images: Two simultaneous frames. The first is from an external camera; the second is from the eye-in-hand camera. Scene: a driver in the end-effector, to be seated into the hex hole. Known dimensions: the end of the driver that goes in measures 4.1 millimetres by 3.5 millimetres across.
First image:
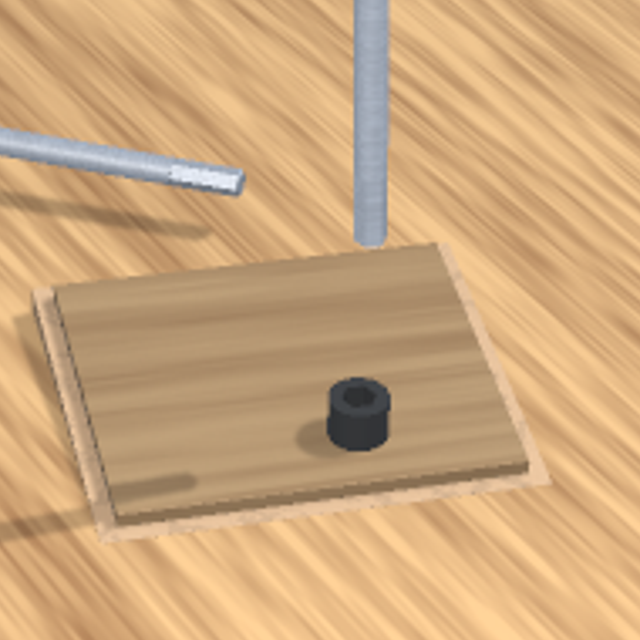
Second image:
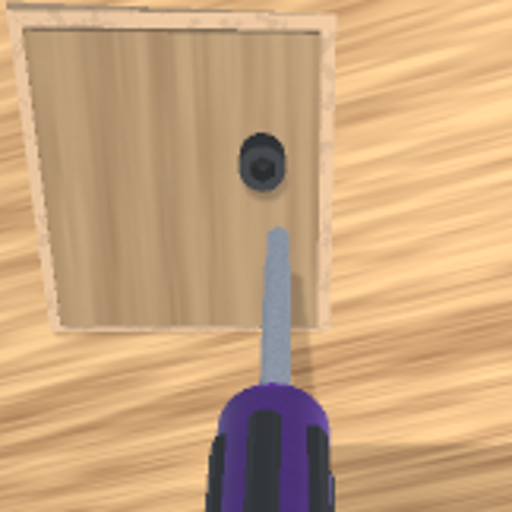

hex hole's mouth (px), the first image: (359, 396)
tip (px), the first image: (370, 240)
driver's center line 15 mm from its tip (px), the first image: (371, 136)
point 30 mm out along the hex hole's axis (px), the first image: (364, 205)
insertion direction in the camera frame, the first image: [-0.07, 0.73, 0.68]
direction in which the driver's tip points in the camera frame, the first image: [-0.05, 0.74, 0.67]
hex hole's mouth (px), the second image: (262, 169)
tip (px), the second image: (278, 237)
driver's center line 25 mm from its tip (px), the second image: (276, 318)
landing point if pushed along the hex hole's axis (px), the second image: (277, 168)
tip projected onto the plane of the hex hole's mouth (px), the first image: (365, 408)

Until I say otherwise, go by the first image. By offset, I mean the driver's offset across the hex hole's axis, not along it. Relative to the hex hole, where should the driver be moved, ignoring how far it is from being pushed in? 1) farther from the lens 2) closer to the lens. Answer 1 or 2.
1

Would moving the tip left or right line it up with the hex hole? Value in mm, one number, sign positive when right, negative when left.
-0.8

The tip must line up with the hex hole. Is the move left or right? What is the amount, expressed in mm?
0.8 mm left

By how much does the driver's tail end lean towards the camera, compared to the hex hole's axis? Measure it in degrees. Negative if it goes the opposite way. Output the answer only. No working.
-0.9

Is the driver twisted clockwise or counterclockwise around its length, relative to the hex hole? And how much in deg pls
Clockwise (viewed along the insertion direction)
Unclear from this view: somewhere between 5.0° clockwise and 26.0° counterclockwise. A closer look or another angle would help.

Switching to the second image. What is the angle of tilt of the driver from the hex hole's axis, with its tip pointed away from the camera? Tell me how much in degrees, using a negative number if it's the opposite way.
-0.9
